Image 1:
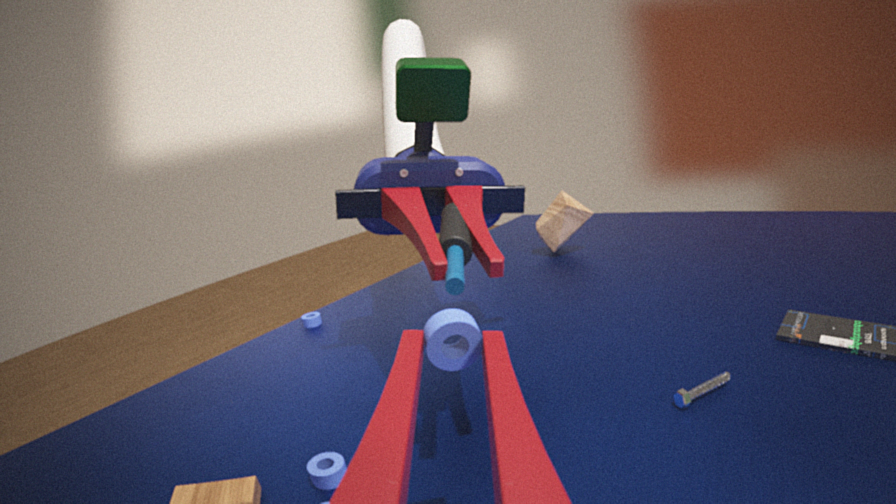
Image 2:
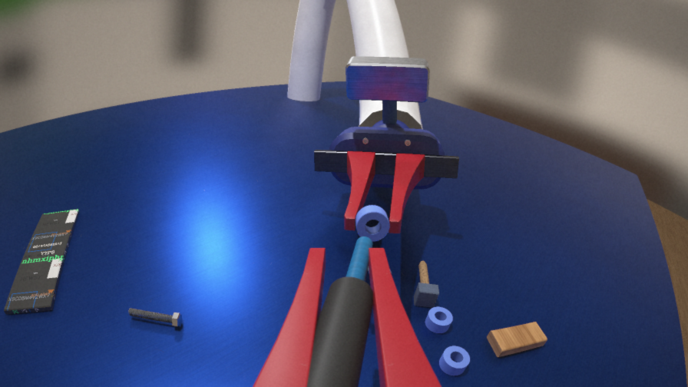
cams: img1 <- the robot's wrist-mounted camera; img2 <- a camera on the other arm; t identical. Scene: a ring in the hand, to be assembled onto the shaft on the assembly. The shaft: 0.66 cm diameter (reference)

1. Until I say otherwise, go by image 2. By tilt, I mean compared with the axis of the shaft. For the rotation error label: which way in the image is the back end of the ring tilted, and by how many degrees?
Left, 11°

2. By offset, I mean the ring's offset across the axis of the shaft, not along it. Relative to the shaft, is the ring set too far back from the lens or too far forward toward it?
Too far back from the lens, 3.7 mm.

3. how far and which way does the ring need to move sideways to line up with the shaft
2.0 mm left

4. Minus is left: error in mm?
2.0 mm
